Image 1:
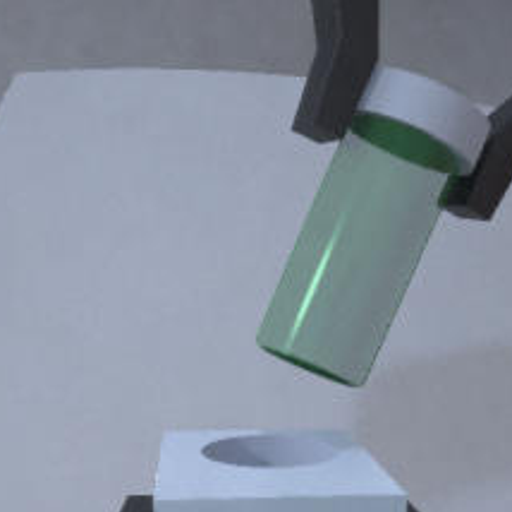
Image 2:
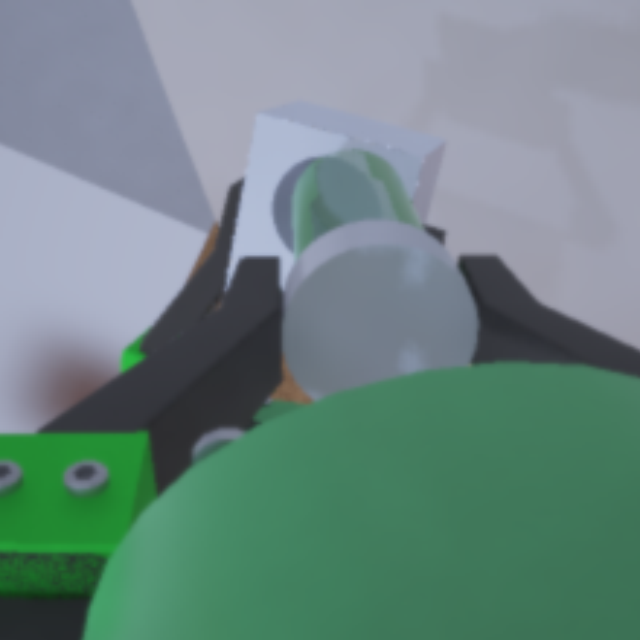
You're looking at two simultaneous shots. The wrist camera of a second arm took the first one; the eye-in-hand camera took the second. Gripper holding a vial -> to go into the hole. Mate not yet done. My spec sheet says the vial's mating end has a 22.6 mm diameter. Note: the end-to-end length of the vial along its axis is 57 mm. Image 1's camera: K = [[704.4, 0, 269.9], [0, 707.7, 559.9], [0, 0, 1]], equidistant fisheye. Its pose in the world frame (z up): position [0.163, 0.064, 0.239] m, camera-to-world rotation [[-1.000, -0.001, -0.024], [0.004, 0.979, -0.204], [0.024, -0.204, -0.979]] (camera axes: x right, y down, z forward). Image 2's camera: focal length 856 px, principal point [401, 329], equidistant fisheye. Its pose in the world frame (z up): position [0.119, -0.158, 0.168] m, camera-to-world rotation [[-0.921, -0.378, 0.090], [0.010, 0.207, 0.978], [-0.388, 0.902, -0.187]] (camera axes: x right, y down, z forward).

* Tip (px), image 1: [308, 366]
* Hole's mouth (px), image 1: [269, 449]
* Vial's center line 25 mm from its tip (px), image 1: [359, 247]
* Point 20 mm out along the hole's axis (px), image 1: [270, 341]
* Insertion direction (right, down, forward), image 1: [-0.01, 0.92, 0.39]
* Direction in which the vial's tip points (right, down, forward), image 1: [-0.38, 0.86, 0.35]
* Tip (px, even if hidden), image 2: [349, 203]
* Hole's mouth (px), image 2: [326, 213]
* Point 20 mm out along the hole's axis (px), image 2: [294, 235]
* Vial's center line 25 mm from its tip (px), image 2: [360, 249]
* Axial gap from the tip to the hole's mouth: 14 mm
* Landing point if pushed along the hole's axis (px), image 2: [368, 189]
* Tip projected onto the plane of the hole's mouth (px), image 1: [306, 439]
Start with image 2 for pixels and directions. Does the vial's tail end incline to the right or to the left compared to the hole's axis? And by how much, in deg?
21° right
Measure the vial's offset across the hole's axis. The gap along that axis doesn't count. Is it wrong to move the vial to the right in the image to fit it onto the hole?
Yes
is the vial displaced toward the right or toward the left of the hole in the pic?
toward the right
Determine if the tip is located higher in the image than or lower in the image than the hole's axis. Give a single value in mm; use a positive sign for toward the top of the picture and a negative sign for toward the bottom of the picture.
6
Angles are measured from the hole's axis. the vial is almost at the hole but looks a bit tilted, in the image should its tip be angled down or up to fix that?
its tip should be angled down.
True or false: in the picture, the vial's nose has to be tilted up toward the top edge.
False
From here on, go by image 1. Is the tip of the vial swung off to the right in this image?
No.
